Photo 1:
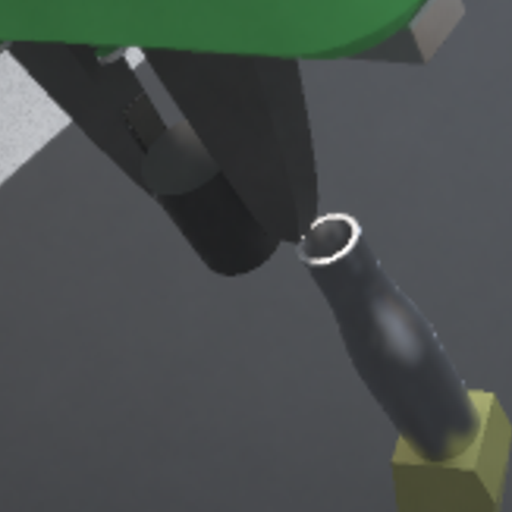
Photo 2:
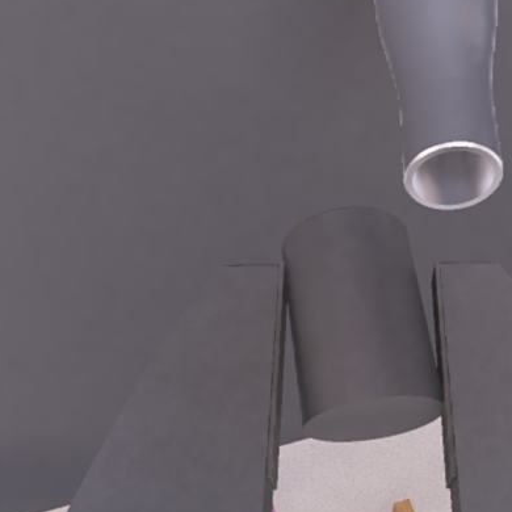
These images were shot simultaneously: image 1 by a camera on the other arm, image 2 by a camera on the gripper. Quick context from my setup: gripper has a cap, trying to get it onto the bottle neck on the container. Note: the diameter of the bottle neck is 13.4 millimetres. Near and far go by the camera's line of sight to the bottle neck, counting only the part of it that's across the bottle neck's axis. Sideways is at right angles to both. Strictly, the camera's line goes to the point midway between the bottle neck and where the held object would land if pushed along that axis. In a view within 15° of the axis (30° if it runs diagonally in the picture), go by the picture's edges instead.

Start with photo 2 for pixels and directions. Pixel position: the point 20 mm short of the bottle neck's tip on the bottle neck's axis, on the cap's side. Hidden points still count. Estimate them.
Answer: (465, 306)
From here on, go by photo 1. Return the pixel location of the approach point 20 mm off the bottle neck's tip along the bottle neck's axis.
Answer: (285, 167)
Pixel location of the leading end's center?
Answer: (241, 238)
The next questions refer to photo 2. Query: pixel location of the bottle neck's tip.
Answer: (453, 179)
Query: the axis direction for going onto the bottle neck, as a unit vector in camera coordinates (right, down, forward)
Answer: [0.00, -0.87, 0.49]
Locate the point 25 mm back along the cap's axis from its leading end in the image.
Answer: (372, 409)
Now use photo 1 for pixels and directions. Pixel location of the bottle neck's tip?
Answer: (327, 238)
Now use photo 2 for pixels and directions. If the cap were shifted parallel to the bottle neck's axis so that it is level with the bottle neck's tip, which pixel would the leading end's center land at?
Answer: (344, 216)
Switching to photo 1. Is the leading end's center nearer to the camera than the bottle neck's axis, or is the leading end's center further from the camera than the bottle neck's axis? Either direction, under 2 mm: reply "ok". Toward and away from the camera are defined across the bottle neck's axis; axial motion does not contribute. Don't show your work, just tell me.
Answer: further
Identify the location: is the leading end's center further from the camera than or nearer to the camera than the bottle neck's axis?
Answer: further
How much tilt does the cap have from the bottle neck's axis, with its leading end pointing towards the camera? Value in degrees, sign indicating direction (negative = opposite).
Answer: -9
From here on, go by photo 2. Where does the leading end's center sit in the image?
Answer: (344, 242)
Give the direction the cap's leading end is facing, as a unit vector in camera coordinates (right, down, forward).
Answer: [-0.15, -0.90, 0.42]
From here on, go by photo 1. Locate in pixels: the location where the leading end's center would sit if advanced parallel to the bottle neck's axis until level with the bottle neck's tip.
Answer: (251, 253)
